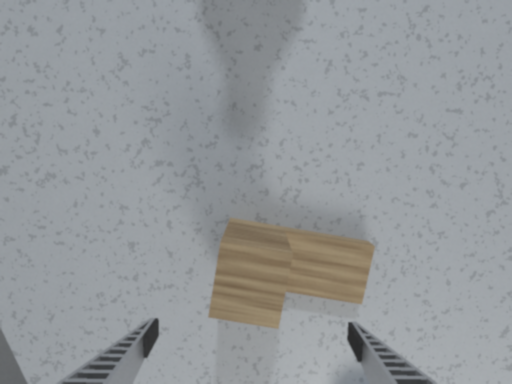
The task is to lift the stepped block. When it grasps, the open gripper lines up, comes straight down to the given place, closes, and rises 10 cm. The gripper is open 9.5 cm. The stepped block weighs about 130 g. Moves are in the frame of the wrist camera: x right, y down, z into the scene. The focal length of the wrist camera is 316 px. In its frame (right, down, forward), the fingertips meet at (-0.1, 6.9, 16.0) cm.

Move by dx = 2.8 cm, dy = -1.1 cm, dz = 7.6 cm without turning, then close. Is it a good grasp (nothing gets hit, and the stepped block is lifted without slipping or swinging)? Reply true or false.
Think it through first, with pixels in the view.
Open fingertips: (227, 269) and (354, 271)
Their height above the table: 3.3 cm
Way in: a finger hits the stepped block at (219, 299).
Answer: false
